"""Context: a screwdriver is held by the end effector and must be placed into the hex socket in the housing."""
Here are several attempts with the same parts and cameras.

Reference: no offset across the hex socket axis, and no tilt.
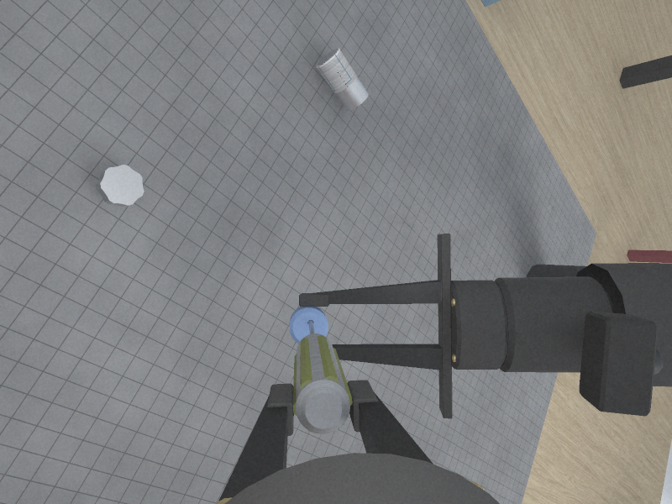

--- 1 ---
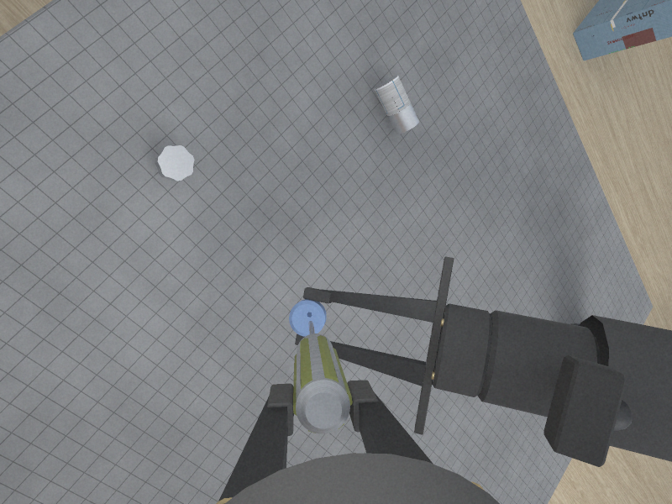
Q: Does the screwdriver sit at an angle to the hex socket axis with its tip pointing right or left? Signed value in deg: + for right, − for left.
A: -8
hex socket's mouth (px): (309, 314)
